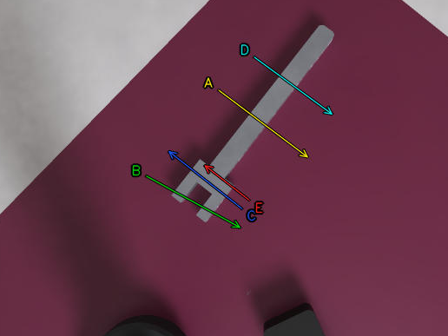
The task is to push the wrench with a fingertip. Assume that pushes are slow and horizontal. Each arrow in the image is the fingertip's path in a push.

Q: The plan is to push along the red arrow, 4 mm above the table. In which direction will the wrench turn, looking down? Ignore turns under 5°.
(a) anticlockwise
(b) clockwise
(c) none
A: b

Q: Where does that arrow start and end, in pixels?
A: From (249, 200) to (205, 165)
